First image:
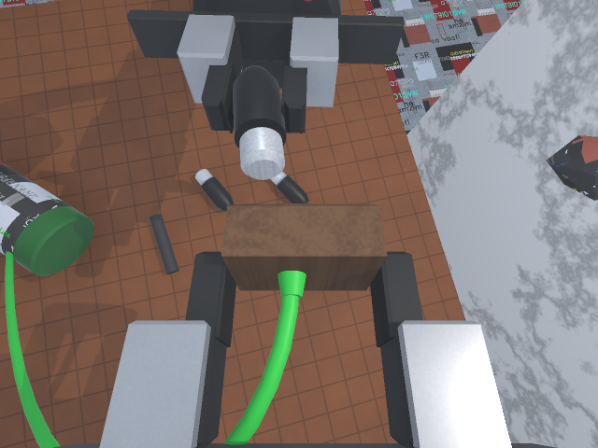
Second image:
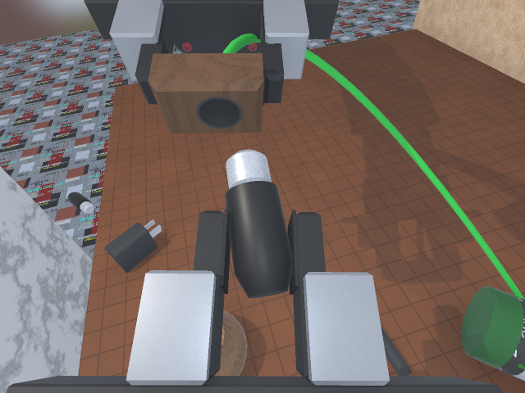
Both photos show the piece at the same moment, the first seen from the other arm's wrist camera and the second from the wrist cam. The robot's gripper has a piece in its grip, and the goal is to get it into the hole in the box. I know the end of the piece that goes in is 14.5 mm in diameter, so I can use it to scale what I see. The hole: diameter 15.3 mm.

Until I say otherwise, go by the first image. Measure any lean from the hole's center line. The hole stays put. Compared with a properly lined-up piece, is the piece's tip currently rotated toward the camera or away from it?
The tip is rotated 3° toward the camera.
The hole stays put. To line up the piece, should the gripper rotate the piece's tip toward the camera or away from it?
Rotate the tip 3° away from the camera.
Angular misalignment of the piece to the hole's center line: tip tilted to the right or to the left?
right
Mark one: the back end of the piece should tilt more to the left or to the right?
right
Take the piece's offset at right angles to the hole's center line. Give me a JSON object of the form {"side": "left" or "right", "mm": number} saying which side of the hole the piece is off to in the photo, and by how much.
{"side": "left", "mm": 9.5}
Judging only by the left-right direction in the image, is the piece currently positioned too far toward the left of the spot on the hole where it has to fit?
Yes
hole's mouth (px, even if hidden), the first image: (292, 223)
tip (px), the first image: (263, 170)
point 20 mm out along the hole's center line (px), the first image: (293, 169)
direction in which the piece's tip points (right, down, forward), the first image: [0.12, 0.86, -0.50]
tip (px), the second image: (245, 157)
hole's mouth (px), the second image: (219, 113)
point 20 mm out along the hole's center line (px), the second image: (218, 158)
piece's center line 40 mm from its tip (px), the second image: (264, 272)
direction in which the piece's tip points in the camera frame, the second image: [-0.16, -0.90, 0.39]
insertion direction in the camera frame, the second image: [-0.04, -0.90, 0.43]
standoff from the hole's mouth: 19.8 mm
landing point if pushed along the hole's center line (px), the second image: (245, 113)
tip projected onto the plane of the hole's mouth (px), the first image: (260, 224)
